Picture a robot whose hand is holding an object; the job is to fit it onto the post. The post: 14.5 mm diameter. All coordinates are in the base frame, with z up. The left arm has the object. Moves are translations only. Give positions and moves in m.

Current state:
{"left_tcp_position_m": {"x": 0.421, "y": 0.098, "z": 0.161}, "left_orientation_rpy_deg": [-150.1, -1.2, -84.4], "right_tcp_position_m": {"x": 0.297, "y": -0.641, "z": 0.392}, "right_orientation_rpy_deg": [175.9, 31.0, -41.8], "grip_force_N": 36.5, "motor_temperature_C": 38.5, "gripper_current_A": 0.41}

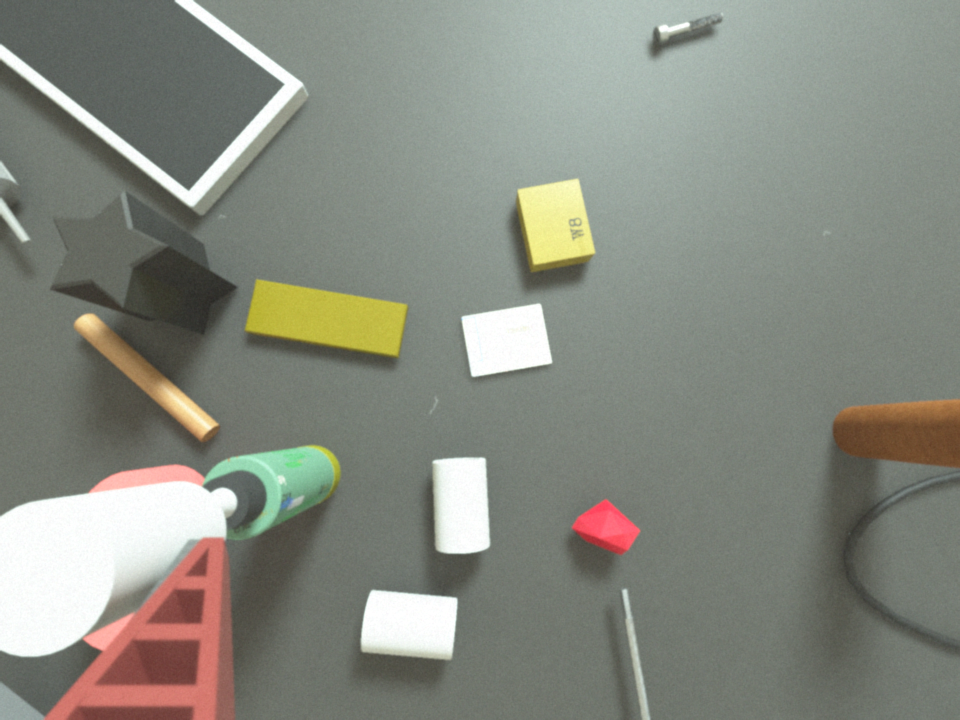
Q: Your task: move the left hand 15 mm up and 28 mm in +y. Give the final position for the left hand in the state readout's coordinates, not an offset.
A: {"x": 0.421, "y": 0.126, "z": 0.176}
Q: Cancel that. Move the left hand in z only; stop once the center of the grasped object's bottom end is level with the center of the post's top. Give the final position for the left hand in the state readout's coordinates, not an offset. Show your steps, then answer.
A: Now at {"x": 0.421, "y": 0.098, "z": 0.161}
Move by {"x": 0.000, "y": 0.000, "z": -0.021}
x: 0.421 + 0.000 = 0.421
y: 0.098 + 0.000 = 0.098
z: 0.161 - 0.021 = 0.140
=> {"x": 0.421, "y": 0.098, "z": 0.140}
